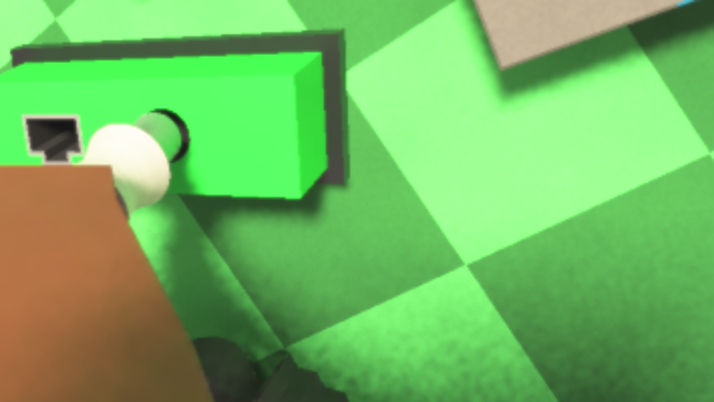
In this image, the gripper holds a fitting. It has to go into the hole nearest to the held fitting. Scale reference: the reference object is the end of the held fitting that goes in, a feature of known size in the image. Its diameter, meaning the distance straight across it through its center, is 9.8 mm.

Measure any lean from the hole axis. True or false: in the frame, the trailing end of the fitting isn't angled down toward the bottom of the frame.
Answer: False
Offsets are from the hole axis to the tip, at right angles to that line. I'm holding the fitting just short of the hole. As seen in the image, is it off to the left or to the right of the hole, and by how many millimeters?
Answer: To the right, 1.6 mm
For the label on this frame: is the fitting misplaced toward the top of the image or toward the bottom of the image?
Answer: Top
